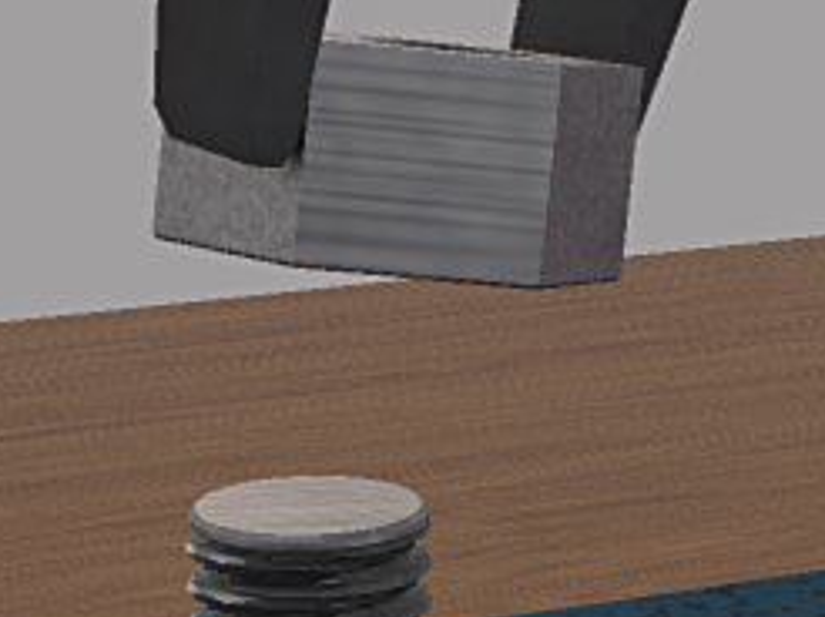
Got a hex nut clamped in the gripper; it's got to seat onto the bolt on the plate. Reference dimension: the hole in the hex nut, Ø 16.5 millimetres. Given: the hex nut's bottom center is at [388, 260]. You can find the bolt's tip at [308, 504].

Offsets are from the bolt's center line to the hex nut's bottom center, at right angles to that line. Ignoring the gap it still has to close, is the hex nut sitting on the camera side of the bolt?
Yes
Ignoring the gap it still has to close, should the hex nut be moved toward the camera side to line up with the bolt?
No
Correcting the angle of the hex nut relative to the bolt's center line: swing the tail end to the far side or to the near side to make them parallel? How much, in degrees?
7.2° to the near side
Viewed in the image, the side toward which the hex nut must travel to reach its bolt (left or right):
Left
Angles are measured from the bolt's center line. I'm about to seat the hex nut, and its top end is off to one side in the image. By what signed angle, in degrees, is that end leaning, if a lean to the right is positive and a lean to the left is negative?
6.8°
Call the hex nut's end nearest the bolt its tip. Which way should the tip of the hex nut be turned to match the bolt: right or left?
Right
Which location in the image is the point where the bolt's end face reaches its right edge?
[421, 502]
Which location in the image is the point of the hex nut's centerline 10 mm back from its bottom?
[405, 101]
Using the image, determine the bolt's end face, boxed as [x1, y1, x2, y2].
[195, 476, 421, 534]
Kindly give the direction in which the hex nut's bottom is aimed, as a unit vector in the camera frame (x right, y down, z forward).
[-0.11, 0.99, 0.06]
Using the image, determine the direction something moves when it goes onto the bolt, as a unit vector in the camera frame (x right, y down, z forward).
[0.00, 0.98, 0.20]
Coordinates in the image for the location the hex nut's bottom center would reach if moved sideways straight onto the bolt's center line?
[303, 247]
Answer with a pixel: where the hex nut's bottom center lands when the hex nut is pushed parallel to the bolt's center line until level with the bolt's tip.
[392, 521]
